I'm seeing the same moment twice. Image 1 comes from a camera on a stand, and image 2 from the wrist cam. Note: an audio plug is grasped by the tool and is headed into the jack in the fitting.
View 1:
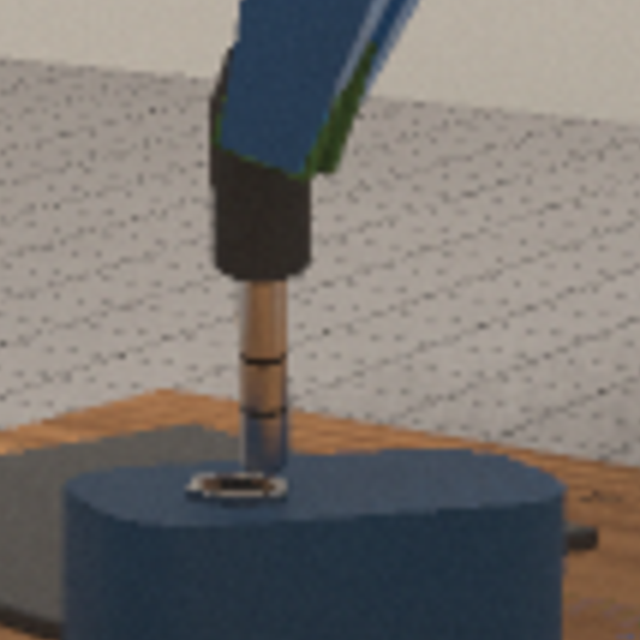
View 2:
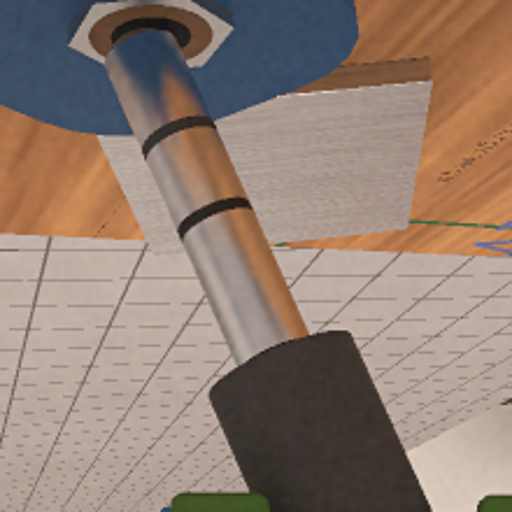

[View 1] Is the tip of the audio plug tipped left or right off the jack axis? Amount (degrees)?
Right, 1.8°
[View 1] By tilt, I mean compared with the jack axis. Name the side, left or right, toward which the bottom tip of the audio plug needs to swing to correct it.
left
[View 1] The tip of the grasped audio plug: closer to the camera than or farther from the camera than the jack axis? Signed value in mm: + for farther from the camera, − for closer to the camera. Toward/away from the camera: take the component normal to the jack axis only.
0.4
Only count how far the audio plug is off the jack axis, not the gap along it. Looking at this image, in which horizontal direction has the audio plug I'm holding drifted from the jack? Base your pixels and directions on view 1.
To the right.
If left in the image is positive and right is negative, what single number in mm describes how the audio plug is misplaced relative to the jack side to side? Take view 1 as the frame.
-3.5 mm
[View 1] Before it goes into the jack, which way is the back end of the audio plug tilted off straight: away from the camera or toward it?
The back end is tilted 17.0° toward the camera.
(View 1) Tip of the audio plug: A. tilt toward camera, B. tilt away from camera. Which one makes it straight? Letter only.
A
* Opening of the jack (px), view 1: [238, 485]
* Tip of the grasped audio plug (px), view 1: [265, 467]
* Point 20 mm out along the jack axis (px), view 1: [240, 333]
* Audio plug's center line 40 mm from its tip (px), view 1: [260, 189]
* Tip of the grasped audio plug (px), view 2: [136, 44]
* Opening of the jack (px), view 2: [151, 36]
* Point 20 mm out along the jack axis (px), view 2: [174, 259]
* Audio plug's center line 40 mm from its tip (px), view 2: [331, 480]
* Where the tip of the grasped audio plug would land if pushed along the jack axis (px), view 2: [134, 18]
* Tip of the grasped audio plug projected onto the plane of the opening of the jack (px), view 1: [264, 485]
